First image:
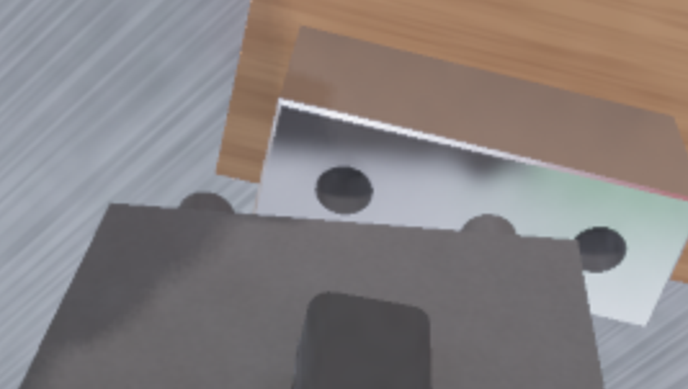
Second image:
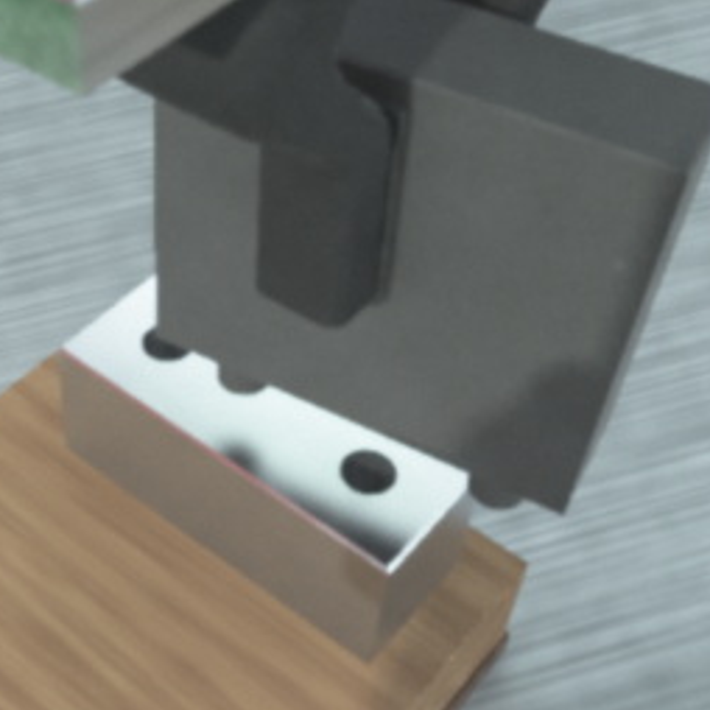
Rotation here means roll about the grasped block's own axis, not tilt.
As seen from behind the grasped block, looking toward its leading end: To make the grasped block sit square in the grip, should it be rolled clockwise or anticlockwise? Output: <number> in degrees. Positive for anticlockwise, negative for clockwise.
-9
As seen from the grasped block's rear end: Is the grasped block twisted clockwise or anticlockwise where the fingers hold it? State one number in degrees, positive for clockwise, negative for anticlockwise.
-9
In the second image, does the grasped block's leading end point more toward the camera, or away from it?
away
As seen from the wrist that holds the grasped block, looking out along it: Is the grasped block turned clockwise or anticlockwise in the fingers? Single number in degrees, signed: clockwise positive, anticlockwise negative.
-9
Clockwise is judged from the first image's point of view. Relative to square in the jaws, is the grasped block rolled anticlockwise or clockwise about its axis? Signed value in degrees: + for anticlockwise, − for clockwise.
+9
